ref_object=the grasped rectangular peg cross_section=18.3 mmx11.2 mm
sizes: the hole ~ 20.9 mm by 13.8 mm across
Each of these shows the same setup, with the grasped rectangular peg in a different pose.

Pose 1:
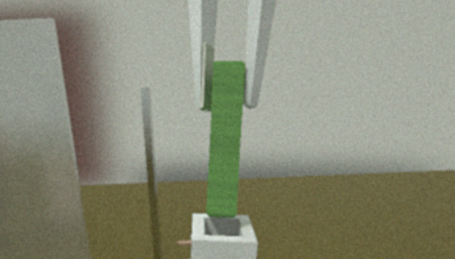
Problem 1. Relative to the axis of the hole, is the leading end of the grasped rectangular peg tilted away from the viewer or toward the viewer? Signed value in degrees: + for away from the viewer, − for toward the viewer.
-14
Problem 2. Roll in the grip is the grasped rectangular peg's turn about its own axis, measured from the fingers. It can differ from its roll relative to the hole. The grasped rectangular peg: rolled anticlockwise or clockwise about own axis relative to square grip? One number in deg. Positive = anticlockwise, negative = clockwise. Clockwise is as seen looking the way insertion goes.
27
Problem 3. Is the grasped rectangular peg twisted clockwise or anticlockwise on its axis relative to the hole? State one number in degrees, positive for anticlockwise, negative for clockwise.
-2
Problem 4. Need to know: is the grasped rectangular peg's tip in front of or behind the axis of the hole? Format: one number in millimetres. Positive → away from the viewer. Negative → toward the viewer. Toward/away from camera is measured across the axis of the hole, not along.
6
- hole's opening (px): [222, 226]

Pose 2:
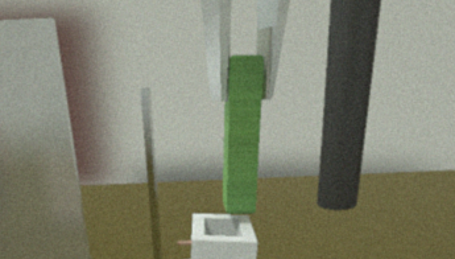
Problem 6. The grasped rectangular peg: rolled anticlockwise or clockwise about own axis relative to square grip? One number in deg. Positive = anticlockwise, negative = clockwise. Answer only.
-26
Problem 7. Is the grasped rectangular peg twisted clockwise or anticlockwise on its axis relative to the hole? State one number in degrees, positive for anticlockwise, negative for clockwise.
2
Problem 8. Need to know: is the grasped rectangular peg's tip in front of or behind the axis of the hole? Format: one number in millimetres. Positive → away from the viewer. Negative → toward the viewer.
12
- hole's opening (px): [222, 226]

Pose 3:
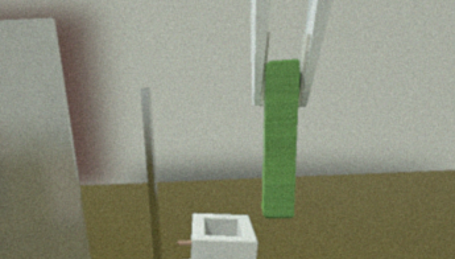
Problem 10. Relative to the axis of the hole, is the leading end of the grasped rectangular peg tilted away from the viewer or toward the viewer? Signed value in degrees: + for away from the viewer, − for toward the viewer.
-6
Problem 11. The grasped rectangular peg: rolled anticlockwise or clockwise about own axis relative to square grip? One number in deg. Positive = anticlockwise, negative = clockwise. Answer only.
-7
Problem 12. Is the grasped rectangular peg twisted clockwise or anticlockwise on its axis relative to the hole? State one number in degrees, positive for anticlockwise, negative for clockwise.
-6
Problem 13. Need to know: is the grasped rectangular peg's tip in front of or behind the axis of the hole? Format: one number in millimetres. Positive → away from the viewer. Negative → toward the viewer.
12
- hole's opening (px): [222, 226]

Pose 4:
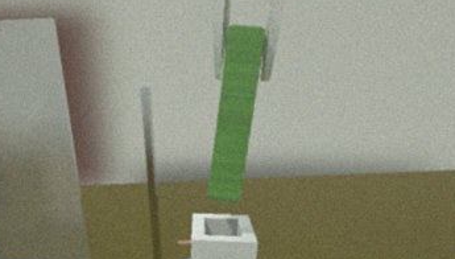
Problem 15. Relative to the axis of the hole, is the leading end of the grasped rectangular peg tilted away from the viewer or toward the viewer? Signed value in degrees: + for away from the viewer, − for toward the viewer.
-9
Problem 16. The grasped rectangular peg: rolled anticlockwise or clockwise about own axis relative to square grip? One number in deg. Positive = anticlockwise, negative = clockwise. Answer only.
0
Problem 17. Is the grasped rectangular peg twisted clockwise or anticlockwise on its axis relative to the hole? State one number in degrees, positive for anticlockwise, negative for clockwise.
-8
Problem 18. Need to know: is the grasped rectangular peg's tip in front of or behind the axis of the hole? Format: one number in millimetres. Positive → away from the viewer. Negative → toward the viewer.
-2
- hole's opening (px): [222, 226]

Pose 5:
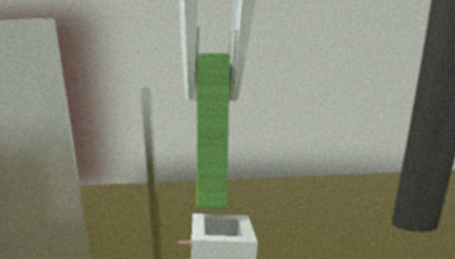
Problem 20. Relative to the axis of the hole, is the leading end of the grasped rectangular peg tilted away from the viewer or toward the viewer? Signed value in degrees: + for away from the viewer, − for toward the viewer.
-10
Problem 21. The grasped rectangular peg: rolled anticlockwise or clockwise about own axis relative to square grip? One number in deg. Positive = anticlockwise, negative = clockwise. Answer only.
-9
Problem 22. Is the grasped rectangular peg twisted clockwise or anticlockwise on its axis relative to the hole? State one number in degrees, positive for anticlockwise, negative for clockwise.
2
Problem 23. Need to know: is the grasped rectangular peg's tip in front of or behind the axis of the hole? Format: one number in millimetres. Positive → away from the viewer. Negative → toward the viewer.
10
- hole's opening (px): [222, 226]

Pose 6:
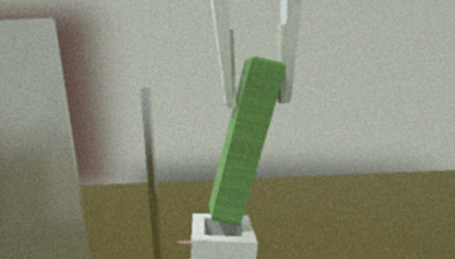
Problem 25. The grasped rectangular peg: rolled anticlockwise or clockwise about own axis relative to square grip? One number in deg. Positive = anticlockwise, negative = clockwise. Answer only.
1
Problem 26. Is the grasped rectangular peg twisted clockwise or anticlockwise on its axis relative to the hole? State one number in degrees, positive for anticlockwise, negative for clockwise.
1
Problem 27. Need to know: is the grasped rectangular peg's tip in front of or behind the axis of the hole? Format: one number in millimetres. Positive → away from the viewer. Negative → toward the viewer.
2
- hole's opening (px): [222, 226]

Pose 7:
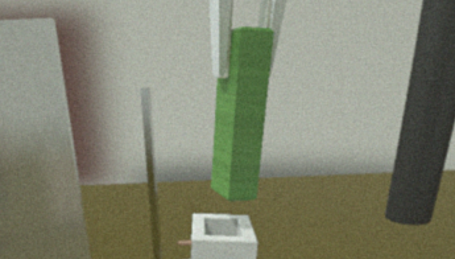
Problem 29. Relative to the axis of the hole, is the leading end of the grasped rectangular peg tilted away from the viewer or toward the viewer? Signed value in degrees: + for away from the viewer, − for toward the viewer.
0
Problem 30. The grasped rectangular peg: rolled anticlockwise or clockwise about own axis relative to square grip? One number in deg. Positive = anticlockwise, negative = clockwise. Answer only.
3
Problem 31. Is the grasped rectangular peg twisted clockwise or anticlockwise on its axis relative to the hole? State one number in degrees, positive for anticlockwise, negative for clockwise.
18
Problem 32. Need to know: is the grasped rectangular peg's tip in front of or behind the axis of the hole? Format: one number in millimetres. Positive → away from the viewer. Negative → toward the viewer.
4
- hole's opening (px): [222, 226]

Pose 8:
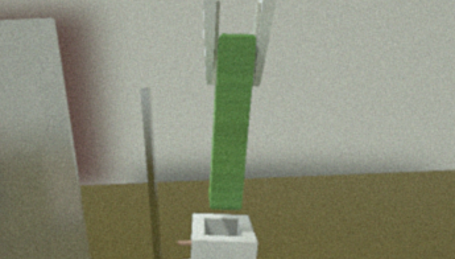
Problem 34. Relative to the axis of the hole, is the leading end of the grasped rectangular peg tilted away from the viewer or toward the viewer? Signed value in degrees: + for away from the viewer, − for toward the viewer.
0
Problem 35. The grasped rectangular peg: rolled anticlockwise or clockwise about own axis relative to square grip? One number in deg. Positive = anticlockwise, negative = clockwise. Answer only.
0
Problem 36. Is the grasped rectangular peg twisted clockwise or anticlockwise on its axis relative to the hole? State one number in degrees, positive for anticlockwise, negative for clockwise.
0
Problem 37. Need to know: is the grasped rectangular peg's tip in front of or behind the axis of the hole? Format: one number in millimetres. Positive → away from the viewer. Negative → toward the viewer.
0
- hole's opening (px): [222, 226]
